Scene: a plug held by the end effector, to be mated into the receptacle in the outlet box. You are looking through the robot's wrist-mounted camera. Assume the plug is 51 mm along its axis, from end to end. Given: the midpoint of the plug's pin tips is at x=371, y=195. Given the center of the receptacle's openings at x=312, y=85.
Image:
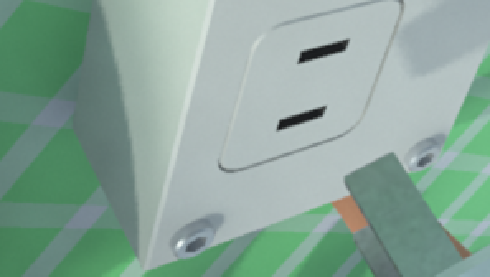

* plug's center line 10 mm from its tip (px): x=412, y=262
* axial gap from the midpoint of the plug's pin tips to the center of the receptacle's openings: 18.5 mm
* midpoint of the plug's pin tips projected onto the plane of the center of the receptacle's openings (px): x=297, y=83
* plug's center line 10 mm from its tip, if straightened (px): x=416, y=262
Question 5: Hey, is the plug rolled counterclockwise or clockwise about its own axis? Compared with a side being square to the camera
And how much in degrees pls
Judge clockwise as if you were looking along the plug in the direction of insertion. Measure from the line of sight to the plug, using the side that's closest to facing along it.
clockwise, 12°
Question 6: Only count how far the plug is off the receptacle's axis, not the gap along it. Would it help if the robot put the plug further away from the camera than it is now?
Yes
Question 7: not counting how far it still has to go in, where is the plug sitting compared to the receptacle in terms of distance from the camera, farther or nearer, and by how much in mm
nearer, 2.5 mm
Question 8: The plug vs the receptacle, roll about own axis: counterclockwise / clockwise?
counterclockwise
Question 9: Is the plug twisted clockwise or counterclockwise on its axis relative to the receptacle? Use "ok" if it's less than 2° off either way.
counterclockwise
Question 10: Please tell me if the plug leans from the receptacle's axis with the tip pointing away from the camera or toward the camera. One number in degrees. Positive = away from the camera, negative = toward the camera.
+4
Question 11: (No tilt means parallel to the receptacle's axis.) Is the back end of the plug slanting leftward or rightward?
It slants leftward.
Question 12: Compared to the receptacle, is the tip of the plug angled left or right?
Right.
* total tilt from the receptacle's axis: 4°
